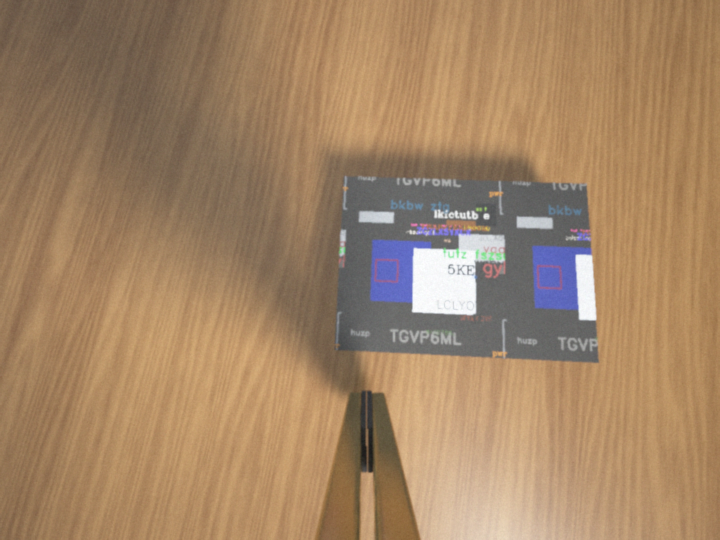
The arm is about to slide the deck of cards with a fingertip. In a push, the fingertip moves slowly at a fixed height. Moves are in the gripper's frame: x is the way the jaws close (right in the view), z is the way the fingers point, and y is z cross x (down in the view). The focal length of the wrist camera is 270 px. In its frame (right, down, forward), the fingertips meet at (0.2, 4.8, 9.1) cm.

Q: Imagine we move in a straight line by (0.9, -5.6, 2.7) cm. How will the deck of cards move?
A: It slides, and turns clockwise by about 40° (seen from above).
